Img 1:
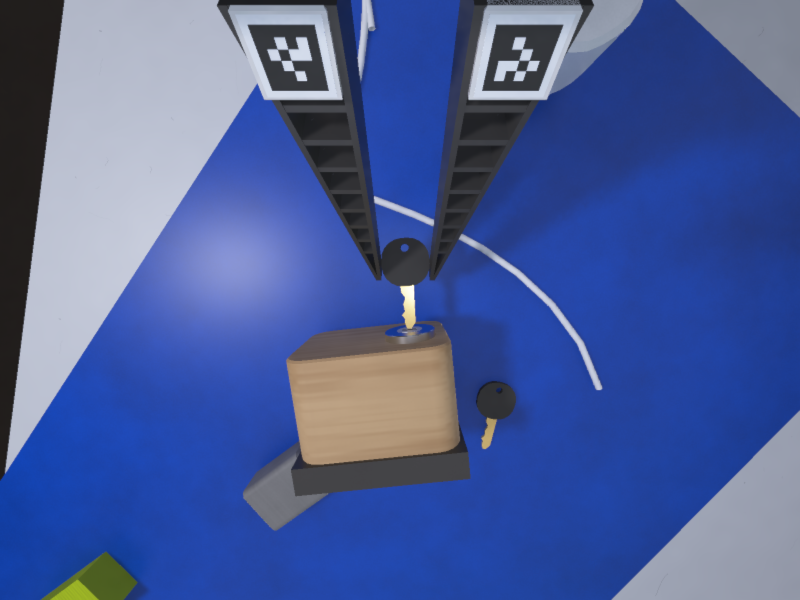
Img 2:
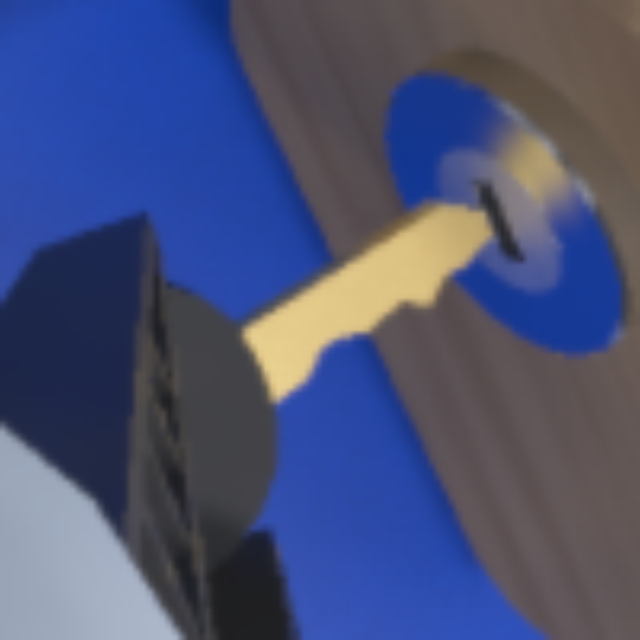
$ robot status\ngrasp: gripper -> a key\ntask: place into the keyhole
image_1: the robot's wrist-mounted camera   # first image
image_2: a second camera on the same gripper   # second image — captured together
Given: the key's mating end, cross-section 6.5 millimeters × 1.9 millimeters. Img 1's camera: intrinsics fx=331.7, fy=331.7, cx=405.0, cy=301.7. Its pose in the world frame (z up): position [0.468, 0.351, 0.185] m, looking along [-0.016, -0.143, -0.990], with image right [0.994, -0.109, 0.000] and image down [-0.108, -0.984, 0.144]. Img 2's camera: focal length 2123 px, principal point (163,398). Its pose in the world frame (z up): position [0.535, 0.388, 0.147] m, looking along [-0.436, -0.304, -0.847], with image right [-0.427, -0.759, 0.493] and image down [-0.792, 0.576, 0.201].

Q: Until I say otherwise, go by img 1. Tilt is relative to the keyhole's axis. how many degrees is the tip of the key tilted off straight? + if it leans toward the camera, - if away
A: +5°

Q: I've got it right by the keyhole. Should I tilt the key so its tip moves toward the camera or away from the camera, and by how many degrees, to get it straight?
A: Tip away from the camera, 5°

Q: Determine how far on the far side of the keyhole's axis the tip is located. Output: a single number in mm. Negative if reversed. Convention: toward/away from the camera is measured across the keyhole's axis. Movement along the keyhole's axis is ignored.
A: +1.8

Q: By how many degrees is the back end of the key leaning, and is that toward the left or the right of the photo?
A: 3°, toward the right.

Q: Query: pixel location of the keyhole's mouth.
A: (409,329)

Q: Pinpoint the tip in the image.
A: (409,328)

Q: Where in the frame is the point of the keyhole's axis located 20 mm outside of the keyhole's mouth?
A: (405,289)

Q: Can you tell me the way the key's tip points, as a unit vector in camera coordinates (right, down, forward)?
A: [0.06, 1.00, 0.05]

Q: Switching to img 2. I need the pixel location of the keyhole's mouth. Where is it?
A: (498,221)

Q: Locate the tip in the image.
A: (480,220)

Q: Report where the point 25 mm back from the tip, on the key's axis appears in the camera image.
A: (206,394)

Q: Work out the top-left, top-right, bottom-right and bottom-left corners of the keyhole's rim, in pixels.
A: (470,179), (491,183), (526,263), (505,258)

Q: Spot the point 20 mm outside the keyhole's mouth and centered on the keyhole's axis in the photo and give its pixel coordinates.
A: (297,377)

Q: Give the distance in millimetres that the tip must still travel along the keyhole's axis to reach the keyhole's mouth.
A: 0.3 mm

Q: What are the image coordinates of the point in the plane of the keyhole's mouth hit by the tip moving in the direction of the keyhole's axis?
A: (483,218)

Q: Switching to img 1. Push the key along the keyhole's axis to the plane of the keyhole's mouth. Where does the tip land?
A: (409,328)

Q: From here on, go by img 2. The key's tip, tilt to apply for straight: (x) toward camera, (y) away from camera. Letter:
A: y

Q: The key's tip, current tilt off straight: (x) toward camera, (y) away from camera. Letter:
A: x

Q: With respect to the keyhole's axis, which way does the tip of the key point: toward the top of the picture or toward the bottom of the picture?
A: down

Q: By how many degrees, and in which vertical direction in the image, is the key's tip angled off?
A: 5° down

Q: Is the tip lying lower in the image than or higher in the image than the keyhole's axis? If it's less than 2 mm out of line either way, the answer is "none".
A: none
